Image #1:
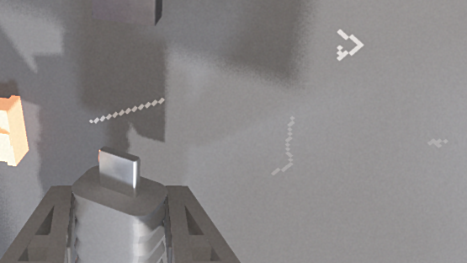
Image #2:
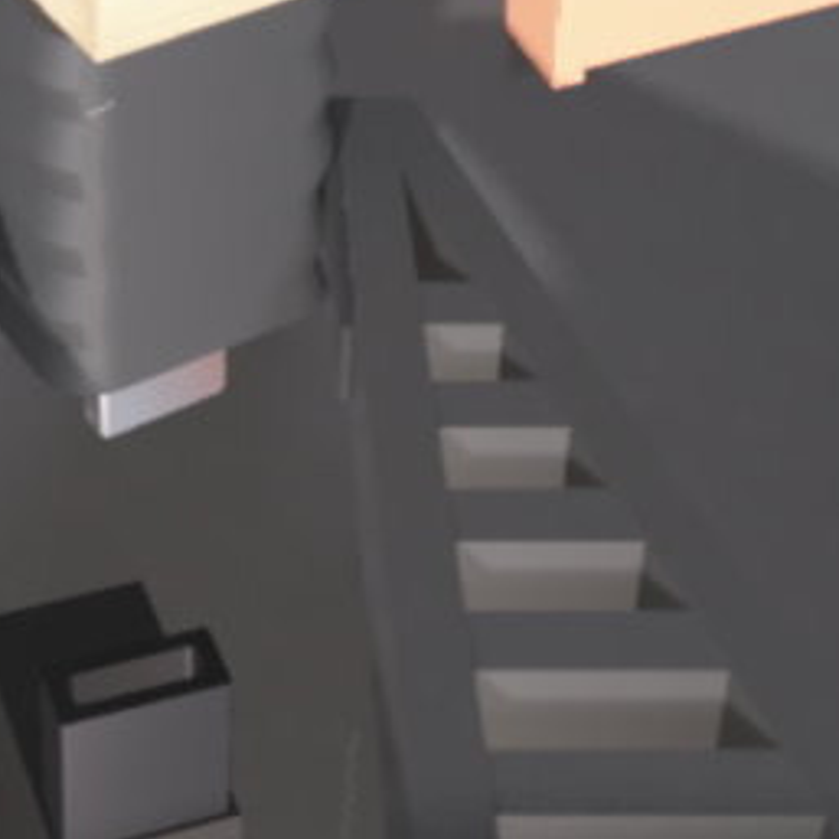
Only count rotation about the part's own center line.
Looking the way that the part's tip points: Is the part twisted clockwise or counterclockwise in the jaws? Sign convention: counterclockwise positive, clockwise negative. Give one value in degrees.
30

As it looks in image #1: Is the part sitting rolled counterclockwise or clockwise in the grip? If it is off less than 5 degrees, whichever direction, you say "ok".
clockwise
